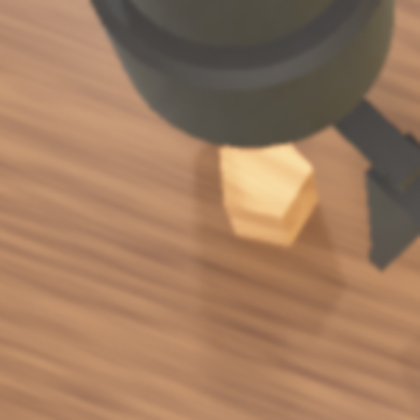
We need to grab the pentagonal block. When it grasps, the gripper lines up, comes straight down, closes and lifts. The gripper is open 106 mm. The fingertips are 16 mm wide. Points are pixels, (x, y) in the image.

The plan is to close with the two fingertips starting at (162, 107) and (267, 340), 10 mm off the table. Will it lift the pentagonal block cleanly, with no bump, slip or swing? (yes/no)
no
